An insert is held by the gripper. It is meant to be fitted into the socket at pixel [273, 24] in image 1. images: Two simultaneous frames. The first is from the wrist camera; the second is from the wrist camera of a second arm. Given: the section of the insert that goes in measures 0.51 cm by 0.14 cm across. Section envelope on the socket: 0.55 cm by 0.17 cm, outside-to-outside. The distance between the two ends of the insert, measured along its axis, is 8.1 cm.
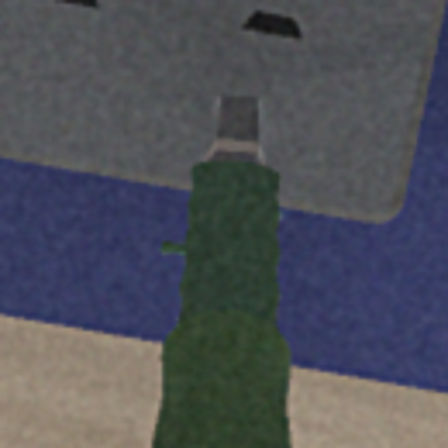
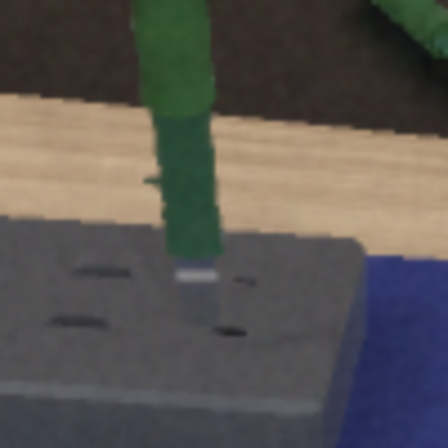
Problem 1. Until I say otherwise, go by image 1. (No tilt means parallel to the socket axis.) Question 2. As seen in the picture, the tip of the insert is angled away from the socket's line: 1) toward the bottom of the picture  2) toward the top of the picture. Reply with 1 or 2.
2
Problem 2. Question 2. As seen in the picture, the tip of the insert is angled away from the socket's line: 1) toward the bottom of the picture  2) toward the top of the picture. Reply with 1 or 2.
2
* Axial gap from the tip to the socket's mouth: 5 mm
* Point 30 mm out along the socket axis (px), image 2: [220, 129]
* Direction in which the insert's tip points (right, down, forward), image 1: [0.04, -0.38, 0.92]
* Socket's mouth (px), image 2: [227, 331]
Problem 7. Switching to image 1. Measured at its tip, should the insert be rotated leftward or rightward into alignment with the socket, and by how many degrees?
Leftward, 1.9°
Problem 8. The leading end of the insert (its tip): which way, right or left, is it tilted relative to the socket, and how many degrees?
Right, 1.9°
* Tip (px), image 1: [239, 102]
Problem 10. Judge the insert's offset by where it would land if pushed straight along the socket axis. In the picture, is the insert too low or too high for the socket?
It's too low in the picture.
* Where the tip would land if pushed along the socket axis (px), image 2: [203, 355]
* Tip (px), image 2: [202, 322]
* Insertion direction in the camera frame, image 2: [0.00, 0.84, 0.54]
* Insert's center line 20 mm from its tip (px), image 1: [233, 224]
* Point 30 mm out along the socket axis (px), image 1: [285, 114]
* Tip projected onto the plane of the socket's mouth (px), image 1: [238, 88]
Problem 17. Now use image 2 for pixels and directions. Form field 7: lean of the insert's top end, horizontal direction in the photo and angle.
Left, 2.3°
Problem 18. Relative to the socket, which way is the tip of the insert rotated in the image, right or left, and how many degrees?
Right, 2.3 degrees
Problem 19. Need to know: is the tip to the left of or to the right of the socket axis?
Left
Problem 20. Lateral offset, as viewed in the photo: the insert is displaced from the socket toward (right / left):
Left
